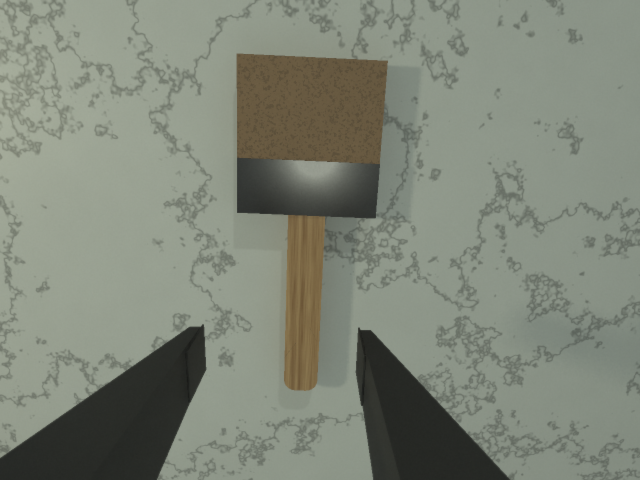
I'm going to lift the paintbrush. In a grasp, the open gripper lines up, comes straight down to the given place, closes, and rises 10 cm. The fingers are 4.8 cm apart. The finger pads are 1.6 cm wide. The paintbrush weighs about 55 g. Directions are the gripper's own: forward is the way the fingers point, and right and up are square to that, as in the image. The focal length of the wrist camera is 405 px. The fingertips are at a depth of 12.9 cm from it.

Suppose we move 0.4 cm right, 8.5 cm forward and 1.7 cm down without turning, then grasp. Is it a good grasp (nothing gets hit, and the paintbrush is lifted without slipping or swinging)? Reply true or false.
true

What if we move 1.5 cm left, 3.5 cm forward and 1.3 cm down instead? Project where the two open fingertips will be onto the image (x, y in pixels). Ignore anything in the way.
(191, 333) and (309, 335)

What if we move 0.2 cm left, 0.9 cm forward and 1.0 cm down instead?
(206, 360) and (345, 363)

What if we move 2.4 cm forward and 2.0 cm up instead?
(220, 263) and (353, 266)

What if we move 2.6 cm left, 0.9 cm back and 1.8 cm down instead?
(115, 413) and (272, 416)
